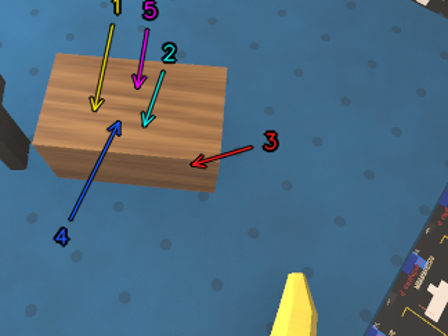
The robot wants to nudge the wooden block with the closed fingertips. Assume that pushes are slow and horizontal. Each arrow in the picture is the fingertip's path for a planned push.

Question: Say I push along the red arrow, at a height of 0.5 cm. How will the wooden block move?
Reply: It slides, and turns clockwise by about 10° (seen from above).
